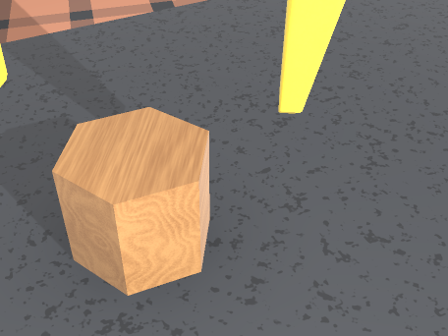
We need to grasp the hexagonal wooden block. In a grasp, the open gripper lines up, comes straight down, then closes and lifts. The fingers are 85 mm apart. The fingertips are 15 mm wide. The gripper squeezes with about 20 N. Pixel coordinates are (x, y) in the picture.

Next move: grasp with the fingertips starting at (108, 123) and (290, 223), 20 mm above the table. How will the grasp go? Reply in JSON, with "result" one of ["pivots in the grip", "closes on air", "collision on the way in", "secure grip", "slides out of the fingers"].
{"result": "slides out of the fingers"}
